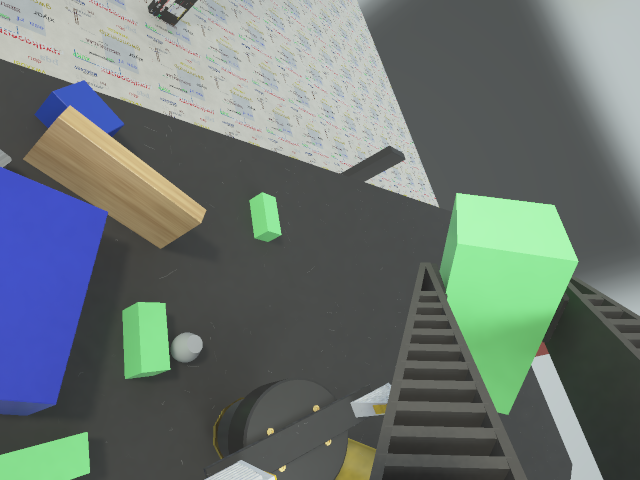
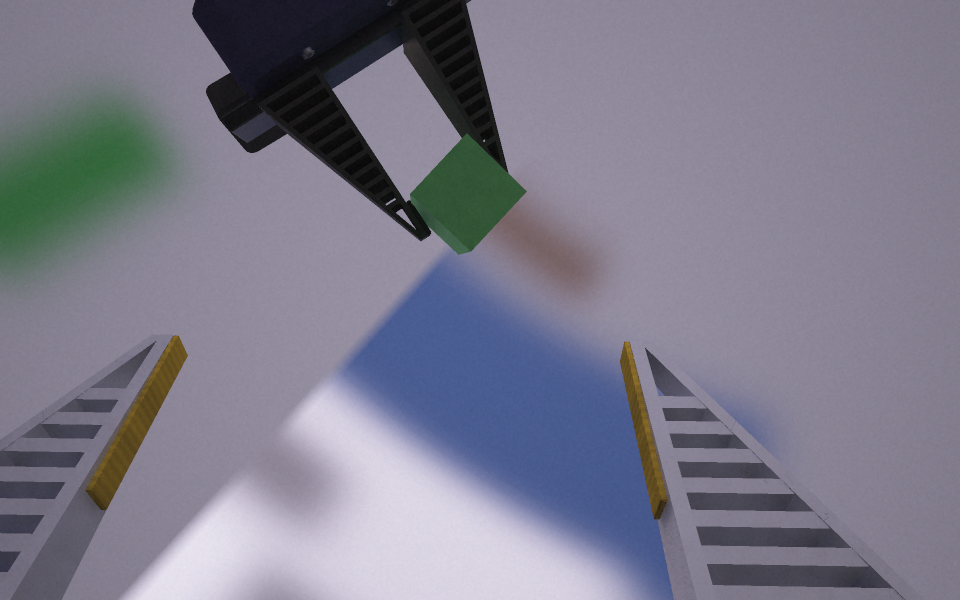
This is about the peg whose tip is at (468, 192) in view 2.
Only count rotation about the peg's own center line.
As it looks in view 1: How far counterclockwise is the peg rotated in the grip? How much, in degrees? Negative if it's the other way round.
-13.5

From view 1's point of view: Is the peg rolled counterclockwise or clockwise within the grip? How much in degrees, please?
13.5 deg clockwise

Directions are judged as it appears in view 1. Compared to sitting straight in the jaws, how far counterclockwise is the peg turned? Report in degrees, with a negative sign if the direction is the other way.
-13.5

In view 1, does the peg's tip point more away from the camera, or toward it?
Away
